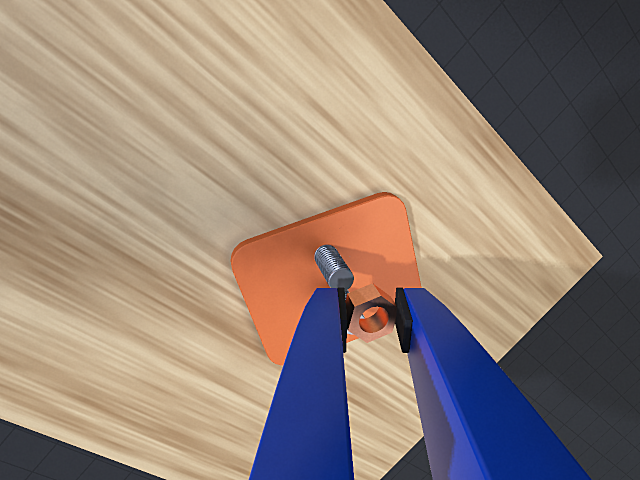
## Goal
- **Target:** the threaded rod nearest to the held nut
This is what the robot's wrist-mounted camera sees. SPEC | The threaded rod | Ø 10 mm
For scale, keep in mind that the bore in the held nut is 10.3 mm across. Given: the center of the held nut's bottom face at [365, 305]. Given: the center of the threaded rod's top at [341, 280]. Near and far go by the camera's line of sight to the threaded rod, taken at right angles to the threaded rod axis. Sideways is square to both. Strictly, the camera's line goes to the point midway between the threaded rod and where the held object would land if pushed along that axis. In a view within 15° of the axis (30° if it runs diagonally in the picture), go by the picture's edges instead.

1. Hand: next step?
Shift the held nut 2.4 mm left and 6.4 mm toward the camera. Then slide it straight on.

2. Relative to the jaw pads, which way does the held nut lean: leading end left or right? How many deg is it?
Left, 14°
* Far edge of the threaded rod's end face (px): [347, 290]
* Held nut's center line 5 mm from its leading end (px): [370, 314]
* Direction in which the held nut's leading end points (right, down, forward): [-0.23, -0.42, 0.88]
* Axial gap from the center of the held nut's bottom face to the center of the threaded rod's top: 11.7 mm
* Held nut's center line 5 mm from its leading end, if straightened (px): [370, 313]
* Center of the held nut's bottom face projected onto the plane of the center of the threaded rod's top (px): [355, 289]
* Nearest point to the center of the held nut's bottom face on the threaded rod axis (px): [351, 296]
